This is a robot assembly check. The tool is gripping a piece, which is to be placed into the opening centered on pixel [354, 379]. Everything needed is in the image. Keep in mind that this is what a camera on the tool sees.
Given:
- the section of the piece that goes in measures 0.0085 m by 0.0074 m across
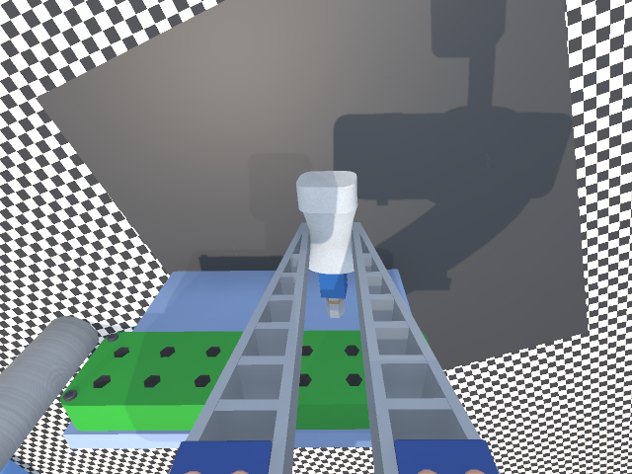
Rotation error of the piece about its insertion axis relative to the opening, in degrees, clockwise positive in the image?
+9
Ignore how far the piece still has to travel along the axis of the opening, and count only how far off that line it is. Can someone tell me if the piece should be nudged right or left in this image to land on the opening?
It should be nudged right.
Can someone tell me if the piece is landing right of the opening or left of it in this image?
It's landing left of it.
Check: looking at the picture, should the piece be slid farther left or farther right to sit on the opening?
Farther right
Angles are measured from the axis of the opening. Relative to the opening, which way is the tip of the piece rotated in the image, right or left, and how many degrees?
Right, 3 degrees
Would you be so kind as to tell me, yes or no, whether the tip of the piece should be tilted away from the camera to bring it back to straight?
No
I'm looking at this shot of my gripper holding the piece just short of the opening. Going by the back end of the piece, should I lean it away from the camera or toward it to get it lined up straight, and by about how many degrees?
Away from the camera, 2°
